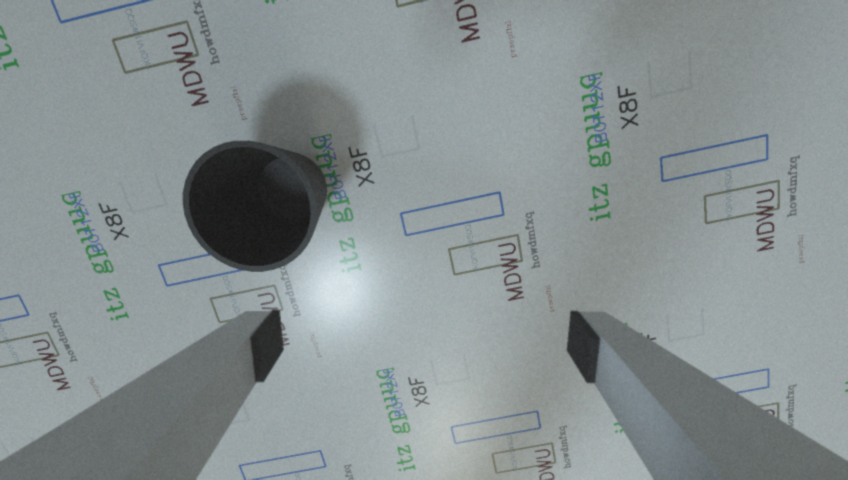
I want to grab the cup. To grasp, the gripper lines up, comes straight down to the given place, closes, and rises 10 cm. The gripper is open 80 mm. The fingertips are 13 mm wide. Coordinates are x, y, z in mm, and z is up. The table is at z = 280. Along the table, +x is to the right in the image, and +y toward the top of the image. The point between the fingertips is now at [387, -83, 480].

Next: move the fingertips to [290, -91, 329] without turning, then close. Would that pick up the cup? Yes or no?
Yes

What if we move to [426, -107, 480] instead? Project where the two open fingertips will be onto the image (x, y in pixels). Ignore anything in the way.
[422, 404] and [693, 404]

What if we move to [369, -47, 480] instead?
[203, 203] and [513, 203]

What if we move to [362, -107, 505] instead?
[159, 467] and [490, 467]

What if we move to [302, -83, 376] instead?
[184, 235] and [339, 235]

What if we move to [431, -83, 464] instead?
[440, 305] and [692, 306]

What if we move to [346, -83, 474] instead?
[153, 319] and [423, 319]

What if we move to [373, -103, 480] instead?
[242, 392] and [515, 392]

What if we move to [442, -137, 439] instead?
[462, 403] and [659, 404]
